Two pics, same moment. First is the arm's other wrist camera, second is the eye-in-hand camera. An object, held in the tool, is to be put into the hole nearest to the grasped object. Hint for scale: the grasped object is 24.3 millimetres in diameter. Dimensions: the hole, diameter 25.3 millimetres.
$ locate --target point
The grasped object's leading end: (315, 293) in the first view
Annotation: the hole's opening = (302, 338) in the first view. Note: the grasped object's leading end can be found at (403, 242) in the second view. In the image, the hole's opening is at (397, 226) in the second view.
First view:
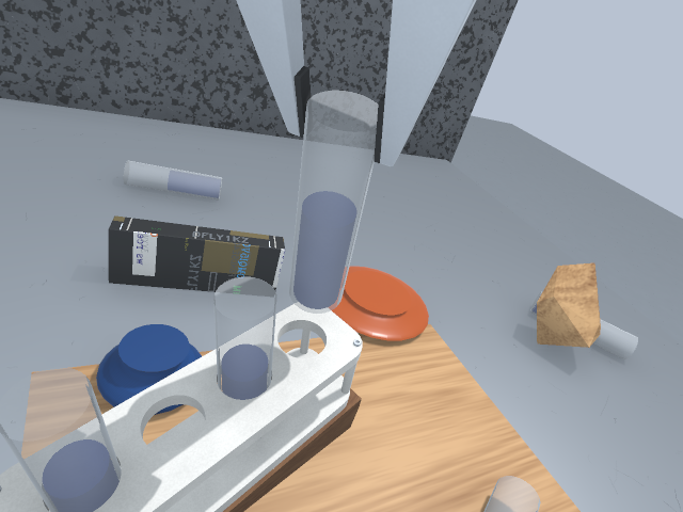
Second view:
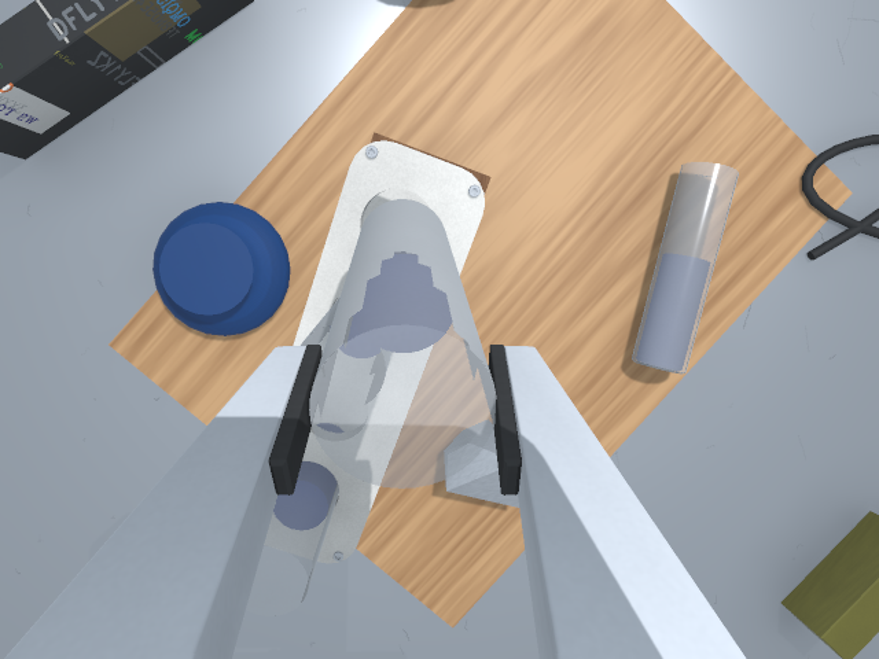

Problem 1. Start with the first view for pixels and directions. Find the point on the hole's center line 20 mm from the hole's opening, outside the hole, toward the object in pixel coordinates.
(305, 311)
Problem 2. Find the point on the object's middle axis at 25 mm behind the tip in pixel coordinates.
(321, 256)
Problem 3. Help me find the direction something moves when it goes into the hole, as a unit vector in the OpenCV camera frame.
[-0.14, 0.77, 0.62]
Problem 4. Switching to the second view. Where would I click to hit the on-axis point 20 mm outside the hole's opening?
(392, 232)
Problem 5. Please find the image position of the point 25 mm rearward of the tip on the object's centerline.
(403, 267)
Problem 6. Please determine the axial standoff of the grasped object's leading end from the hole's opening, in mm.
36
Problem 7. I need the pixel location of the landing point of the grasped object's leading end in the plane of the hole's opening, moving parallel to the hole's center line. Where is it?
(409, 230)
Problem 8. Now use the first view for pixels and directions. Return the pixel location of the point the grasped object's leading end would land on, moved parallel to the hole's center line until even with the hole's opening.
(308, 343)
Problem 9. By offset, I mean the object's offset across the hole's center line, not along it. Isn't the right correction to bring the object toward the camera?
No
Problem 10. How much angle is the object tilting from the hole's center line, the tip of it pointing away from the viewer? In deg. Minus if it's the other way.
8
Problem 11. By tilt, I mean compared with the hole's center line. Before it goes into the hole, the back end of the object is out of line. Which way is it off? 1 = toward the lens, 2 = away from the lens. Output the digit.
1
